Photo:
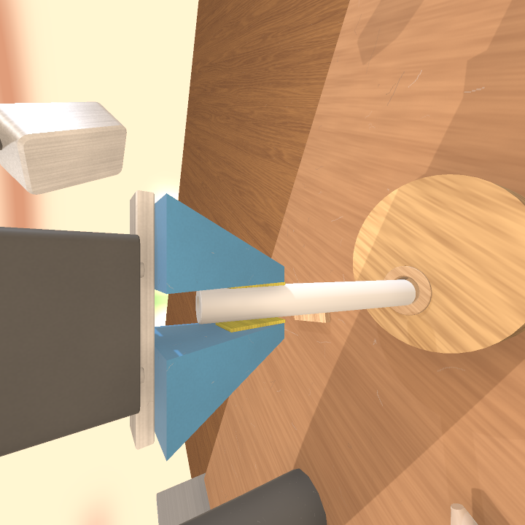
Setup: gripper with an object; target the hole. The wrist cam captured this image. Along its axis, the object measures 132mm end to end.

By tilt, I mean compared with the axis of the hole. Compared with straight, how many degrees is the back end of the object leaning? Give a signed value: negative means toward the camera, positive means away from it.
+7°
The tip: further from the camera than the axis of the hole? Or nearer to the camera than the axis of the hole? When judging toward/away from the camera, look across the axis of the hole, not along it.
nearer
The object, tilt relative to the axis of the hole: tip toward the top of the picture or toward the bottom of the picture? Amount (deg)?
down, 1°
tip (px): (403, 292)
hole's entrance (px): (404, 290)
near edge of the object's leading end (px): (415, 291)
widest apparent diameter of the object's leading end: 26 px
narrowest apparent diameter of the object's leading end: 22 px
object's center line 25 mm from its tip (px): (375, 294)
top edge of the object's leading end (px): (401, 279)
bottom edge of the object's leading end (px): (405, 305)
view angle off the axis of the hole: 31°
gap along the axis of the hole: 10.4 mm
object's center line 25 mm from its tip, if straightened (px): (379, 294)
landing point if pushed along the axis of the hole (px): (412, 291)
